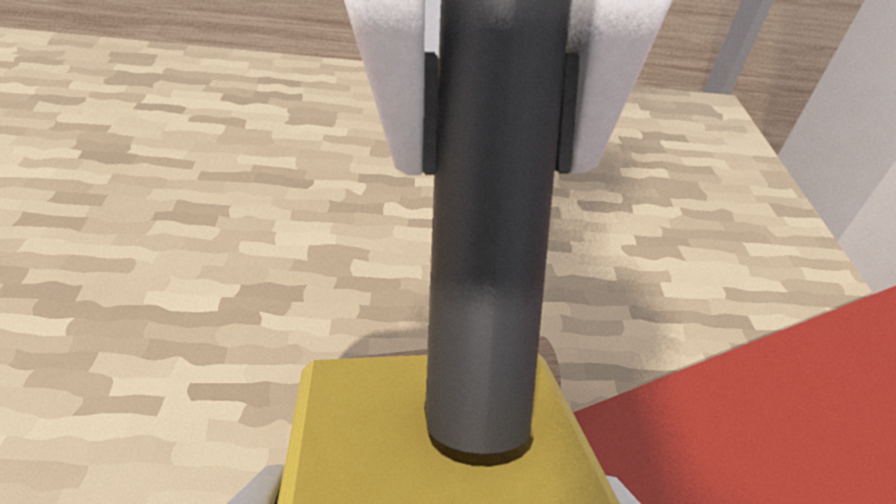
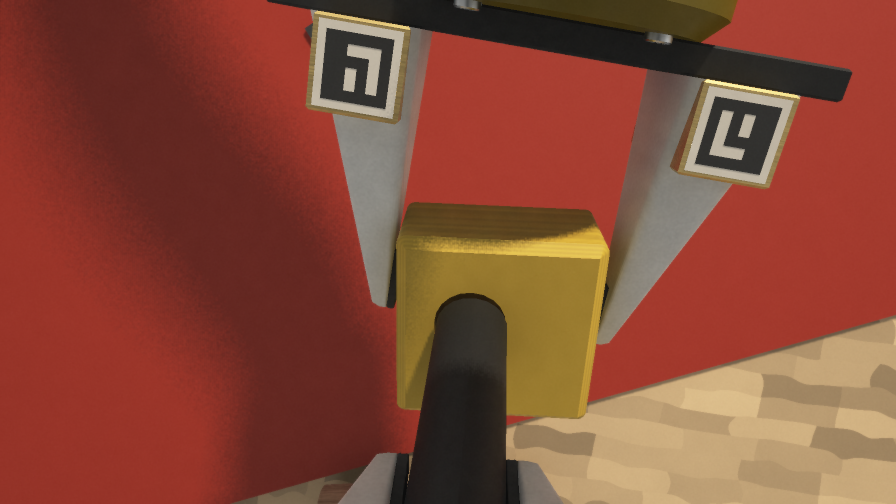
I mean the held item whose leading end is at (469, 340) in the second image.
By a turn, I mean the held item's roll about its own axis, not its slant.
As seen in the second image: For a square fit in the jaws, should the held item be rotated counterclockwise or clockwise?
Counterclockwise
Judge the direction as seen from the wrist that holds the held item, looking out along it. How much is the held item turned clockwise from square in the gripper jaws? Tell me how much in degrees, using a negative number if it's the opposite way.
4.1
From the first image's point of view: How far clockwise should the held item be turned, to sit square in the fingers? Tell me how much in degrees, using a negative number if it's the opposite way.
-4.1
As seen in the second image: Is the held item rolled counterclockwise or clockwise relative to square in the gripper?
Clockwise
